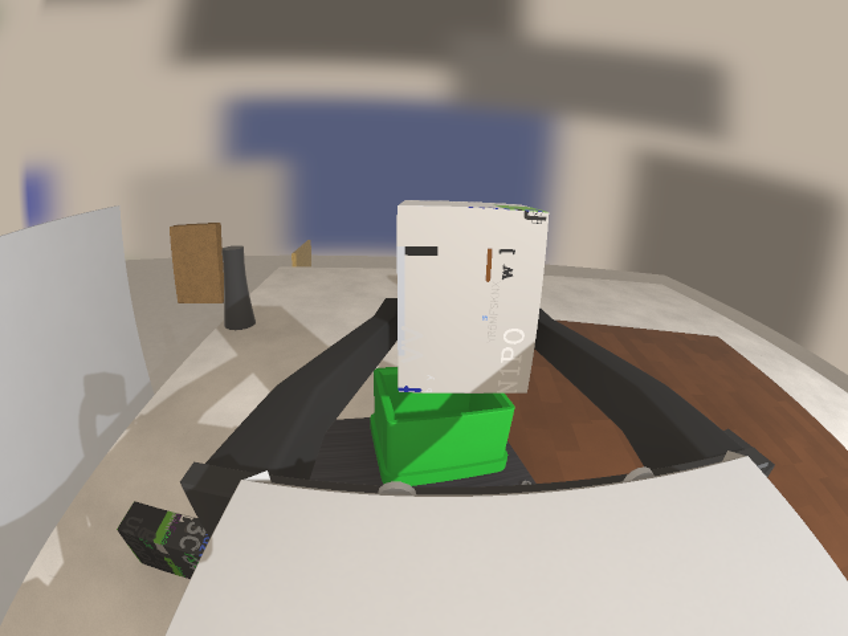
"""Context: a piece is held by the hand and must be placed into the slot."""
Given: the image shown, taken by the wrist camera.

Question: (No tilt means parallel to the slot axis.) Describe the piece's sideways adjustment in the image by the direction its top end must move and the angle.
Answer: Right, 3°
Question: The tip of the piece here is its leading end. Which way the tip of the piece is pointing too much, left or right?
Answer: It points too much to the right.
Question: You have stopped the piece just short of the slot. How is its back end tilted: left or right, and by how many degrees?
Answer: Left, 3°
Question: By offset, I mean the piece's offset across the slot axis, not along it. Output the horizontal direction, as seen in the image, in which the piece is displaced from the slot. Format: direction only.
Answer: right
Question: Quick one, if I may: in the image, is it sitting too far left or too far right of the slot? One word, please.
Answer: right
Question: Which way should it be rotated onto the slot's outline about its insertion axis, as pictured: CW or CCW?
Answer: CCW
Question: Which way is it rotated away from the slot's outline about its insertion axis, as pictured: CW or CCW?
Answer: CW
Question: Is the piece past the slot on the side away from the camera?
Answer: No
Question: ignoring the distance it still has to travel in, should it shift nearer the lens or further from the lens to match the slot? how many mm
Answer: further from the lens, 17.6 mm
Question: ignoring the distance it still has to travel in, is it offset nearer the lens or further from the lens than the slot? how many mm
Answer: nearer the lens, 17.6 mm
